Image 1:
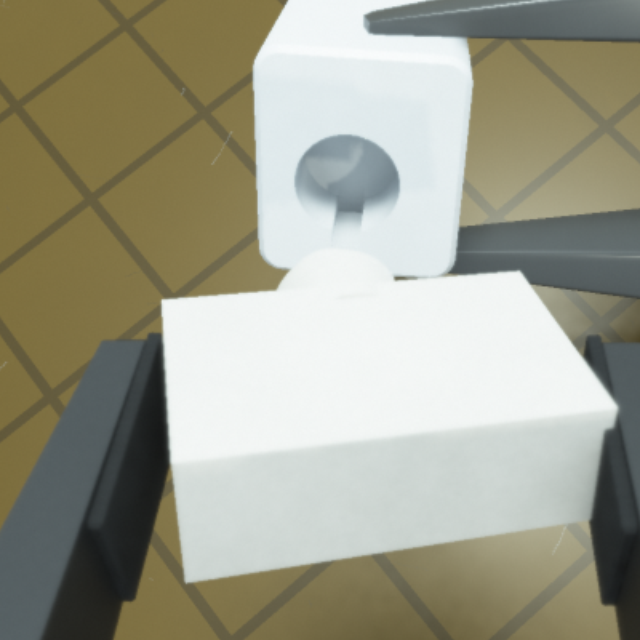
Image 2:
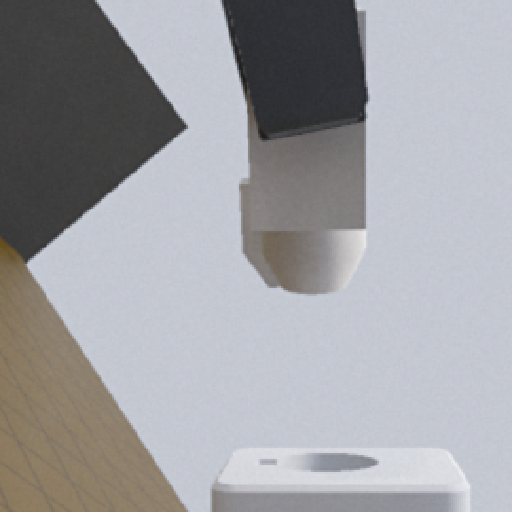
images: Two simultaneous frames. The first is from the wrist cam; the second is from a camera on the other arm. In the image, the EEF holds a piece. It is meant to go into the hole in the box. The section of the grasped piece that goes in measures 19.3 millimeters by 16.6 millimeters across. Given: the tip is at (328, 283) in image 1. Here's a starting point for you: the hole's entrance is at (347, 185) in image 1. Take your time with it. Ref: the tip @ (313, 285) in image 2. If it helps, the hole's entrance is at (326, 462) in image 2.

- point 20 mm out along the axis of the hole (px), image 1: (336, 241)
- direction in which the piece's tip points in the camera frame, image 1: [-0.26, -0.54, 0.80]
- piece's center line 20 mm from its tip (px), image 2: (311, 158)
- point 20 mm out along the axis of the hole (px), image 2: (326, 338)
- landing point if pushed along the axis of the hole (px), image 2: (313, 461)
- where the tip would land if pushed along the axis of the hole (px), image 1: (344, 196)
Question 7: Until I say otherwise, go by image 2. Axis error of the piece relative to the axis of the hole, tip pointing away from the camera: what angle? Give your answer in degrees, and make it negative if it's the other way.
16
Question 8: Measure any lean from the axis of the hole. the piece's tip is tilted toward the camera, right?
no
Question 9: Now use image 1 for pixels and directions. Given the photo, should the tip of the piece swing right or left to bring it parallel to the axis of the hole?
right
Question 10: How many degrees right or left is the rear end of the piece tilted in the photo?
15° right.
